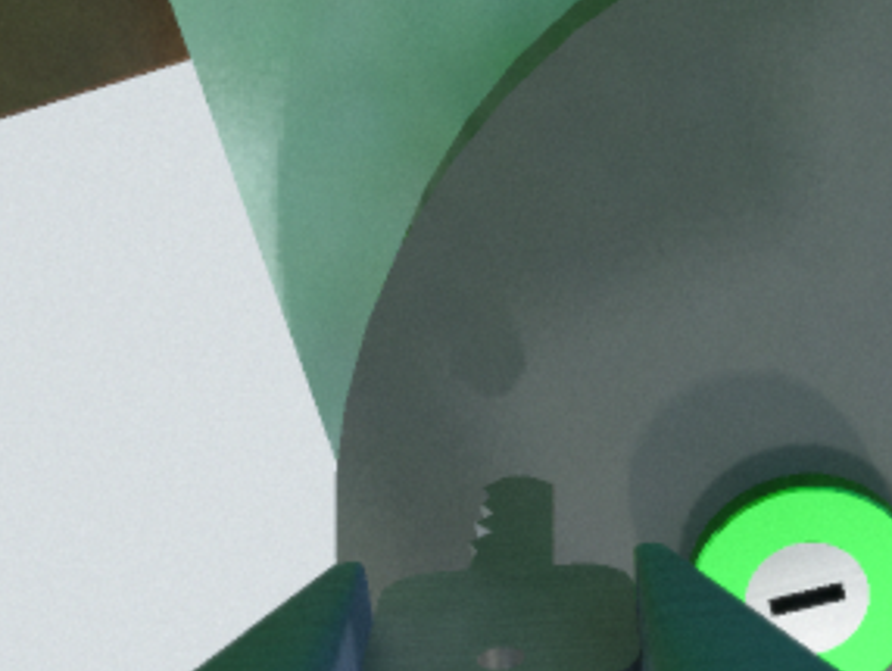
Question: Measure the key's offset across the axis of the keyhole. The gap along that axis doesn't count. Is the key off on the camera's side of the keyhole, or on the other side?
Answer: the camera's side
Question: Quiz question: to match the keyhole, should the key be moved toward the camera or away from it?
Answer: Away from it
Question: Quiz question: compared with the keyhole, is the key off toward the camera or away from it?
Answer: Toward it
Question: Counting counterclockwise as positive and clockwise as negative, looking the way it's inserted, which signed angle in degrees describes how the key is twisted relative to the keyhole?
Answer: -12°
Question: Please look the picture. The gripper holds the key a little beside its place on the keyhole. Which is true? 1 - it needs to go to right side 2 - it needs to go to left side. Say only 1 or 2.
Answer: 1
